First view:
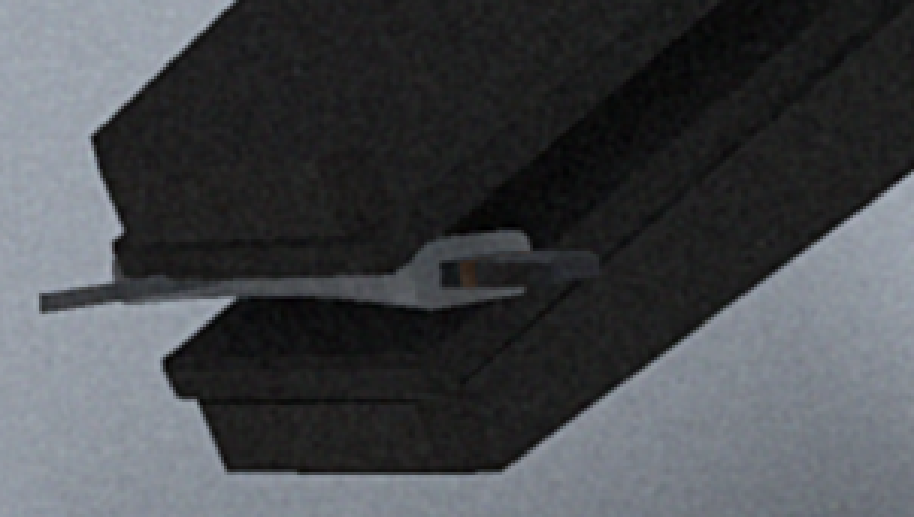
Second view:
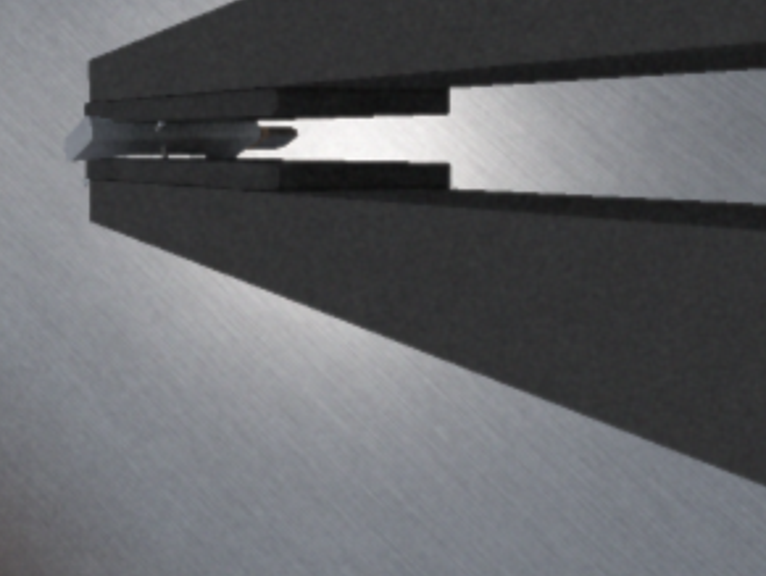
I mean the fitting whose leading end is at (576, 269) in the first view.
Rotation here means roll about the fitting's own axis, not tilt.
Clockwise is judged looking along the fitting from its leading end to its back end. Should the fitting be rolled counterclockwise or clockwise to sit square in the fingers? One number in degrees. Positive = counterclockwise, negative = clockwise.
22.8
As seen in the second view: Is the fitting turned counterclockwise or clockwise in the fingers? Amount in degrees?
22.8 degrees counterclockwise
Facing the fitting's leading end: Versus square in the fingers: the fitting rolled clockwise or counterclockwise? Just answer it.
Clockwise
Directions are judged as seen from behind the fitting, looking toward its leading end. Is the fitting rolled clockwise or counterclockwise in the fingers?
Counterclockwise
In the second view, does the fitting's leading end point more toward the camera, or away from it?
Away
